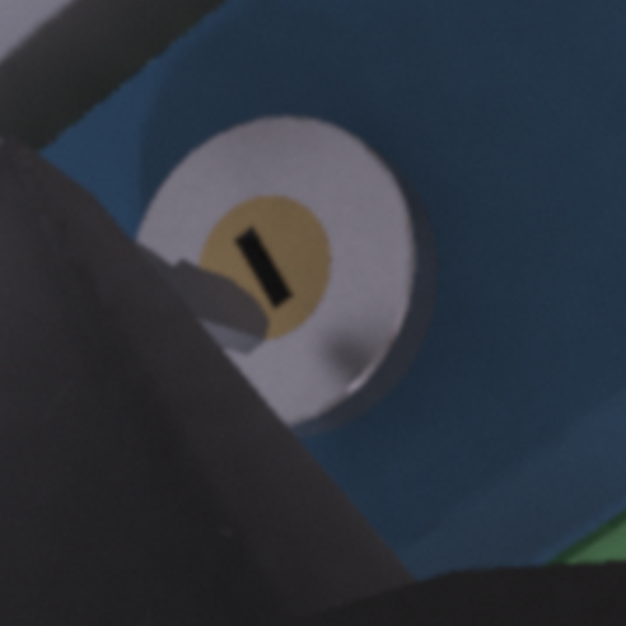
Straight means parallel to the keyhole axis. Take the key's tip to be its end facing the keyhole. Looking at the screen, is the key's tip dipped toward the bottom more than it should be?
No
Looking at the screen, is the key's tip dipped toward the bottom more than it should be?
No
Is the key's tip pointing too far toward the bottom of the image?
No
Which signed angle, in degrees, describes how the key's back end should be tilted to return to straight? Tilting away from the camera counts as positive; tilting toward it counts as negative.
-7°
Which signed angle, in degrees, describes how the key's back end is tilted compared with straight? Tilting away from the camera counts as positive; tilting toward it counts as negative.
+7°
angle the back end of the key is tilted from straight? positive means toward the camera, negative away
-7°
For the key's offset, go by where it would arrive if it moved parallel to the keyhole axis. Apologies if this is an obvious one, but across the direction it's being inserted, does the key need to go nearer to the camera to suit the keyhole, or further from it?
further
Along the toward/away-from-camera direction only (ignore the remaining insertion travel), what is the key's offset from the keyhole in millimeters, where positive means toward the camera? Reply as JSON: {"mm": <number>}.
{"mm": 6.5}
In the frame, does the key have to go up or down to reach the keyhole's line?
It has to go up in the frame.
